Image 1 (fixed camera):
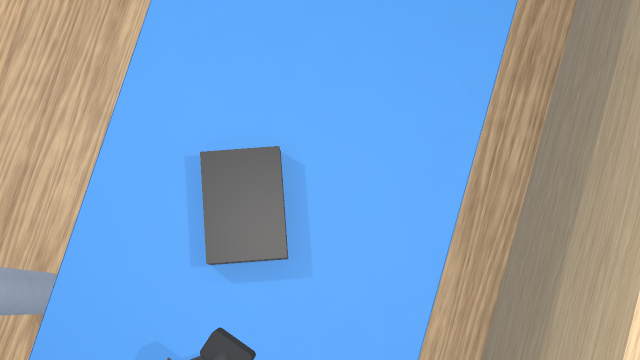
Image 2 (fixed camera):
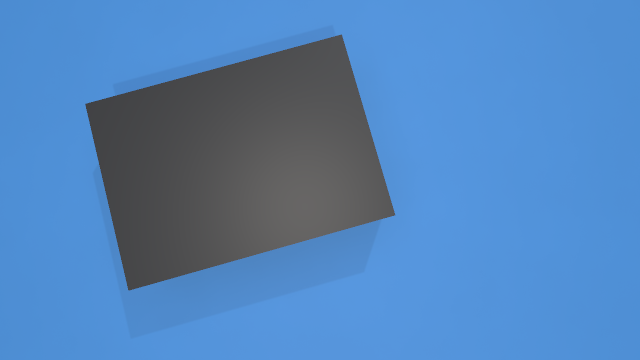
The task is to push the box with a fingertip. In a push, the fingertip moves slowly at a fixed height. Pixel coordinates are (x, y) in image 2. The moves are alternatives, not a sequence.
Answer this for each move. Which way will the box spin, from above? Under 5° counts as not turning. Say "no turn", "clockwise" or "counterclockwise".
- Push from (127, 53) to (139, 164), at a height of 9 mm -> counterclockwise
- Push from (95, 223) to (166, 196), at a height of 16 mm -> no turn
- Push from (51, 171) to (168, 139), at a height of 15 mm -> clockwise
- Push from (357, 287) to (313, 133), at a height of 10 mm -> counterclockwise
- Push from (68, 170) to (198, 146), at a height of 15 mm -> clockwise
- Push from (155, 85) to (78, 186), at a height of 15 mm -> counterclockwise
